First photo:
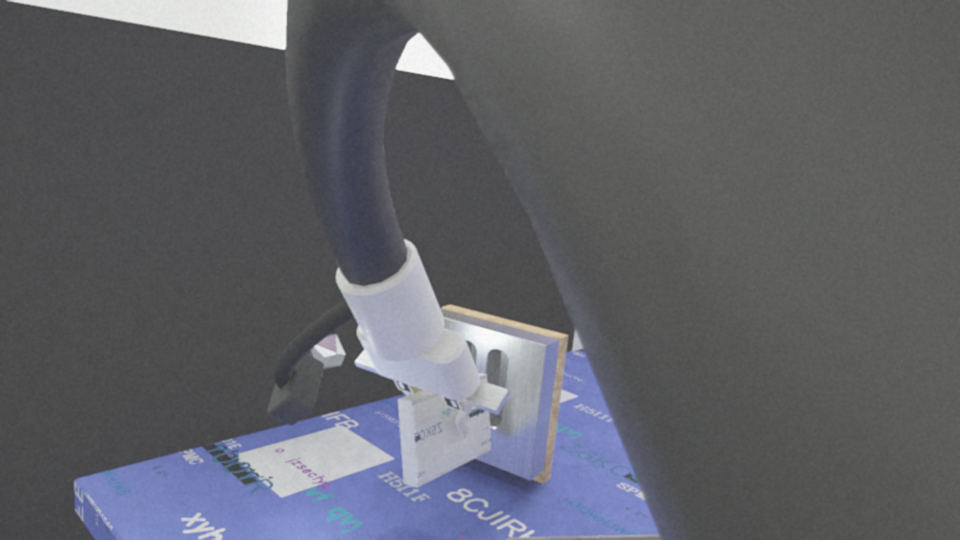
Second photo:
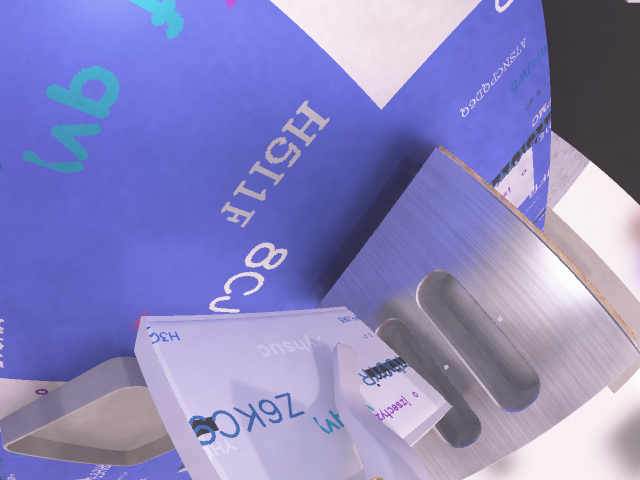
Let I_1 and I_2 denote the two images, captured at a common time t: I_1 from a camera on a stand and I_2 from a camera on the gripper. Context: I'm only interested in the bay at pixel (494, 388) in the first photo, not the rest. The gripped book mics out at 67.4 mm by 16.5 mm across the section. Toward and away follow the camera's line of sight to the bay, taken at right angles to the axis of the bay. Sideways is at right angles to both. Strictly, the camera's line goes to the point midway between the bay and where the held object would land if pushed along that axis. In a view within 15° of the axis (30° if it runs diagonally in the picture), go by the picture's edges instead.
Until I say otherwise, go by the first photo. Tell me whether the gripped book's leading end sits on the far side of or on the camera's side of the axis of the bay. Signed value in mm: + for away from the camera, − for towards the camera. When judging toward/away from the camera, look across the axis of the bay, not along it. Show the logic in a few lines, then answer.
The first photo: leading end at (482, 411), bay at (494, 388)
The second photo: leading end at (385, 365), bay at (425, 383)
Let g be the gap along the axis, d the offset away from the first photo's camera, and s the offset downward in the first photo
s ≈ 12.8 mm
In the first photo it looks 18.1 mm out along the axis: 0.58 g + 0.81 d - 0.01 s = 18.1
In the second photo it looks 9.7 mm out along the axis: 0.54 g - 0.62 d + 0.57 s = 9.7
Solving: g = 16.6 mm, d = 10.6 mm
Final answer: 10.6
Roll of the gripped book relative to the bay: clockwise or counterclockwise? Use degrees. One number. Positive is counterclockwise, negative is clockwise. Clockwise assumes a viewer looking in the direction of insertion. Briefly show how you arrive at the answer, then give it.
Across its leading end, its midline runs from (480, 373) to (484, 448)
Matched to the bay, that would run from (486, 375) to (478, 447)
So it's rolled about 11° counterclockwise
Final answer: 11
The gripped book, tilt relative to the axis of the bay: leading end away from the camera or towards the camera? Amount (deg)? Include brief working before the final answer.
Leading end at (482, 411)
50 mm back along its center line: (445, 427)
If it were straight, that would be at (449, 429)
The difference has a component of 3.0 px away from the camera
At about 0.95 px/mm, that's 3.0 / 0.95 = 3.2 mm
Its rear end leans asin(3.2 / 50) = 4° that way, so its leading end points towards the camera
Final answer: Towards, 4°
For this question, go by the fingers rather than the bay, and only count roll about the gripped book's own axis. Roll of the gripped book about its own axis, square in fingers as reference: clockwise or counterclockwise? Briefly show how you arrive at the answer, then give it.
Across its leading end, its midline runs from (480, 373) to (484, 448)
Square in the fingers, that would run from (486, 375) to (478, 447)
So it's rolled about 11° counterclockwise
Final answer: Counterclockwise
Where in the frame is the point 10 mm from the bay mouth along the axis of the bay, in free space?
(488, 391)
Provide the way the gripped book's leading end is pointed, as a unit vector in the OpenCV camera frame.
[0.61, -0.10, 0.79]
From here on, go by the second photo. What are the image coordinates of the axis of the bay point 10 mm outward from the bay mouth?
(414, 390)
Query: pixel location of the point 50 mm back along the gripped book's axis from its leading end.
(305, 394)
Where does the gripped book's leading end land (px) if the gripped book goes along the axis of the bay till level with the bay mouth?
(405, 356)
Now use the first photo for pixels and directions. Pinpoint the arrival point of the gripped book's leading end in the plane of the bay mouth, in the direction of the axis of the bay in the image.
(492, 406)
